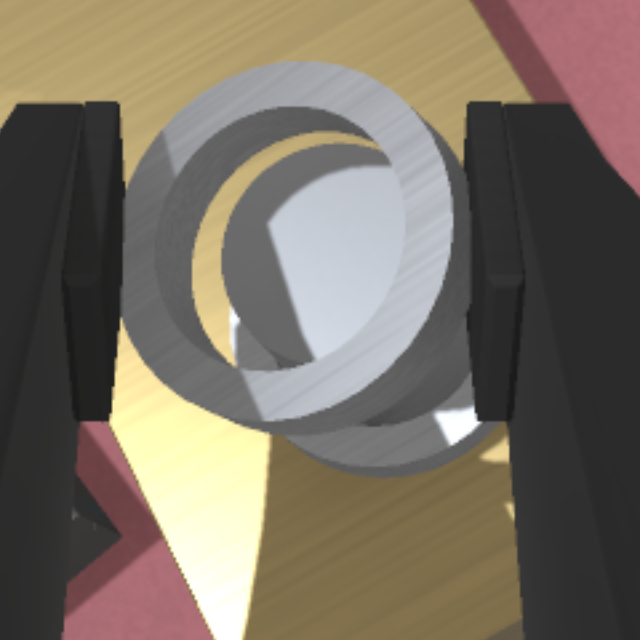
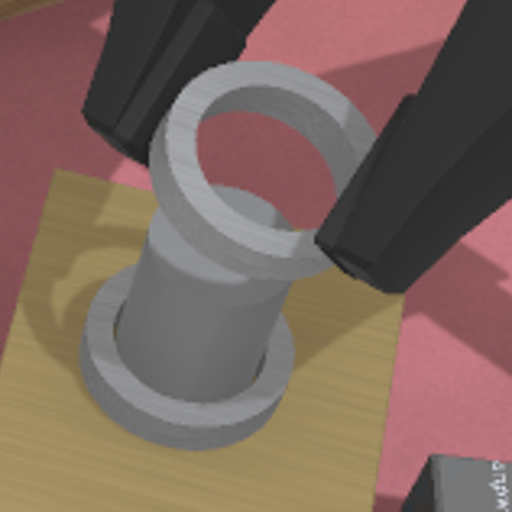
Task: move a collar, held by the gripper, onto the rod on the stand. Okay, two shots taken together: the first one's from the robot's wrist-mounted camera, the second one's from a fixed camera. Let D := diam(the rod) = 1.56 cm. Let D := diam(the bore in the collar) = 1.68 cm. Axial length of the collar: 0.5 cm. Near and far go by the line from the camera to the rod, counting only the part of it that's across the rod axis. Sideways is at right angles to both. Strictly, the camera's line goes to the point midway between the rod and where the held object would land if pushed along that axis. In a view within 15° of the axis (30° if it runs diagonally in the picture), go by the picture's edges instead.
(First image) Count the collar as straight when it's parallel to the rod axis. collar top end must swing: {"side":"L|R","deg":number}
{"side":"R","deg":11.9}
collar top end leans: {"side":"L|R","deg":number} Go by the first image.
{"side":"L","deg":11.9}
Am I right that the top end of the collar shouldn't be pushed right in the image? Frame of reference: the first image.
No
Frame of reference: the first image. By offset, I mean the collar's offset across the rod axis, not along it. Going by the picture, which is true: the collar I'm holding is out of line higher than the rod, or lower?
lower
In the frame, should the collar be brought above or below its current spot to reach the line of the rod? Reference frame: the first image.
Above
